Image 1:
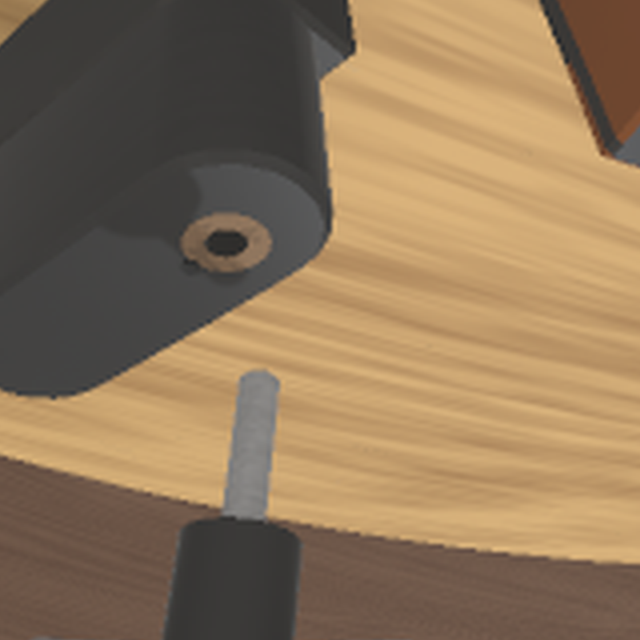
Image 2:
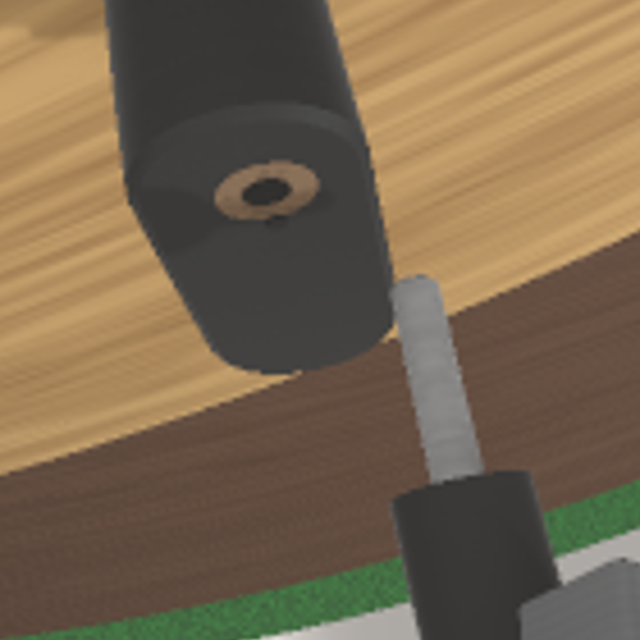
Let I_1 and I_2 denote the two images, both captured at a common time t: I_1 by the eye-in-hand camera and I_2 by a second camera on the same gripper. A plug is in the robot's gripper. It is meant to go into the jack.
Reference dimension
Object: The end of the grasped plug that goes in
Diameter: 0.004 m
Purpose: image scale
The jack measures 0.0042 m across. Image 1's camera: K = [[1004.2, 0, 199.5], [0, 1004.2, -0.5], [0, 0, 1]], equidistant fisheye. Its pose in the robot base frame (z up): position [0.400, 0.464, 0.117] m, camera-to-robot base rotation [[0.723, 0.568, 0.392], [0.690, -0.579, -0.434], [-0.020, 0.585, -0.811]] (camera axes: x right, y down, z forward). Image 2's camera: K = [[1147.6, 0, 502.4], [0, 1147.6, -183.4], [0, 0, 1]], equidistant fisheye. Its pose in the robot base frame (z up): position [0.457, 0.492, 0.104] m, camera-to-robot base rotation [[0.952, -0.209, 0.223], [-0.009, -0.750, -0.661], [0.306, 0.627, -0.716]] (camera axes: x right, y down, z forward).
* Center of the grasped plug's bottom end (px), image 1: (260, 377)
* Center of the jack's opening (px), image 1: (226, 243)
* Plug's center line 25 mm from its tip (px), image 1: (231, 614)
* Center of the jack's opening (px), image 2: (266, 192)
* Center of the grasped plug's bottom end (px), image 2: (413, 281)
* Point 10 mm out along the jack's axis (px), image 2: (291, 298)
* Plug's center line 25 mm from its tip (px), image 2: (482, 577)
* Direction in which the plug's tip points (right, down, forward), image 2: [-0.23, -0.70, 0.68]
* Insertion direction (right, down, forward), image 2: [-0.31, -0.63, 0.72]
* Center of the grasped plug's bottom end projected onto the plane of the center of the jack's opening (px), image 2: (386, 194)
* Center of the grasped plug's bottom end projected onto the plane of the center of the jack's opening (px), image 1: (258, 307)
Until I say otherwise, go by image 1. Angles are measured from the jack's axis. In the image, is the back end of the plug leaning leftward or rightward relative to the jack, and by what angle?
Leftward, 6°
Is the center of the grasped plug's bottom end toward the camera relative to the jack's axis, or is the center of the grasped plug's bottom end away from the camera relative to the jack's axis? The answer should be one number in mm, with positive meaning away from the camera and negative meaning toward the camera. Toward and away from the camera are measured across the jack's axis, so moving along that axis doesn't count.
10
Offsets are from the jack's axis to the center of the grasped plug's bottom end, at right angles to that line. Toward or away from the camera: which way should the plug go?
Toward the camera
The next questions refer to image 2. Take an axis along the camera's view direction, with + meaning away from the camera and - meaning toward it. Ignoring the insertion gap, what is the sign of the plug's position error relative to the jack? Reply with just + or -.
+
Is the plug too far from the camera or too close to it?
Too far from the camera, by 5 mm.
